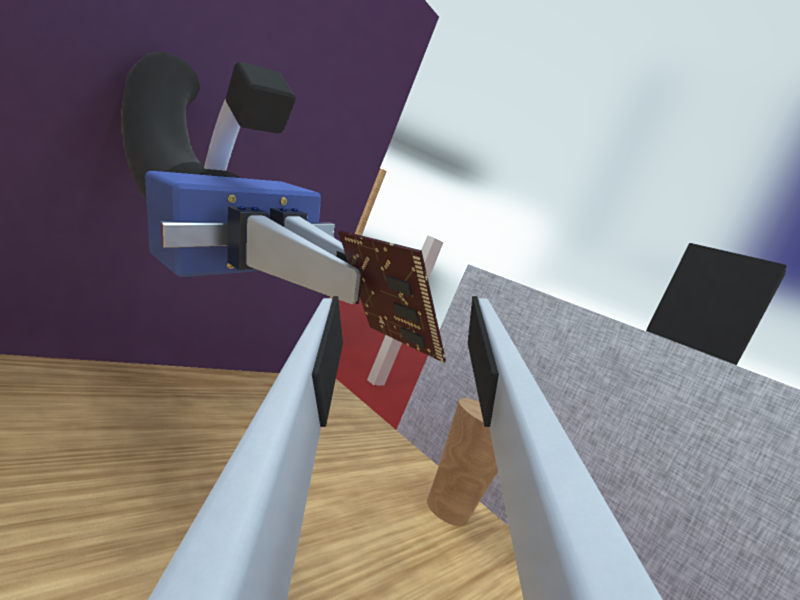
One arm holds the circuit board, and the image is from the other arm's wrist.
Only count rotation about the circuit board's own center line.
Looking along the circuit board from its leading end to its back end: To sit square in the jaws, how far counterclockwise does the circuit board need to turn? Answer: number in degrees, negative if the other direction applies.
-25
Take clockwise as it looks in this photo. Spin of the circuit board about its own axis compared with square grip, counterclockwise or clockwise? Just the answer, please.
Counterclockwise
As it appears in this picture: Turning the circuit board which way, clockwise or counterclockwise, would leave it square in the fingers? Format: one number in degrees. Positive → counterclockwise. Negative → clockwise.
-25
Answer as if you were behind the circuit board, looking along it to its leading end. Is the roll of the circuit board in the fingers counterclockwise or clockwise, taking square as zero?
Clockwise
